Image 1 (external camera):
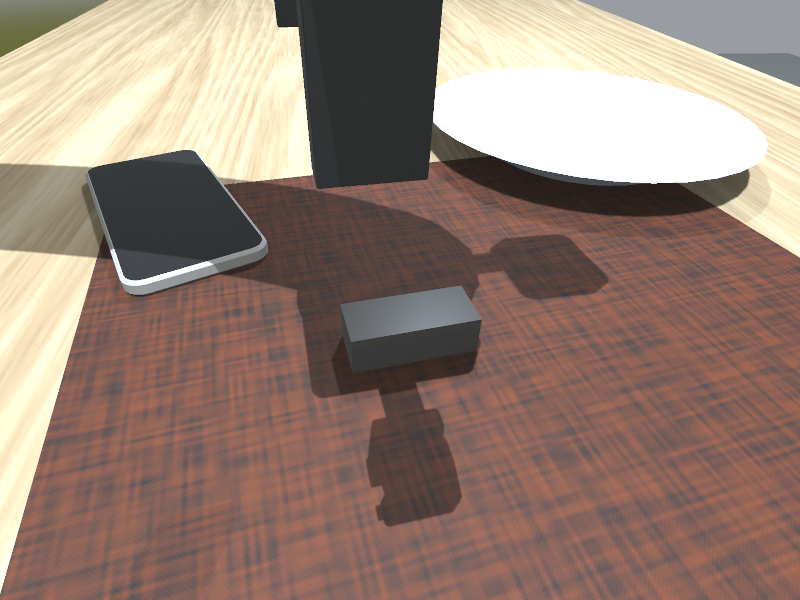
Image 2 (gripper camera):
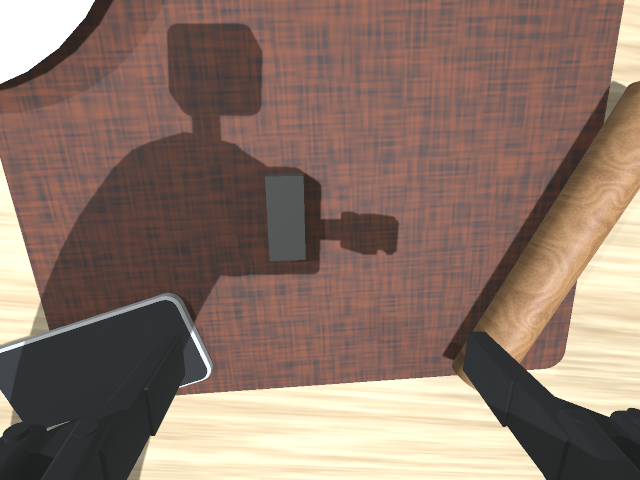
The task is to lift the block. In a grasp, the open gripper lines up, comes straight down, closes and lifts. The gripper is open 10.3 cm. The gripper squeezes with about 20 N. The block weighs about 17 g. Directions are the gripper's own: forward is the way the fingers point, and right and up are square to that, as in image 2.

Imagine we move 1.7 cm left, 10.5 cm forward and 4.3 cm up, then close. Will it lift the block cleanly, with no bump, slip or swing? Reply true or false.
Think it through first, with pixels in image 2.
Open fingertips: [205, 192] and [372, 194]
Their height above the table: 0.5 cm
Way in: clear.
The fingers overlap it by 1.1 cm from their tips.
Width at the pads: 2.1 cm
Once gripped, the pads press on it head-on.
Weight: about 17 g
Center of mass: [286, 216], 1.4 cm horizontally from the middle of where it's gripped
The pads can hold that.
Answer: true
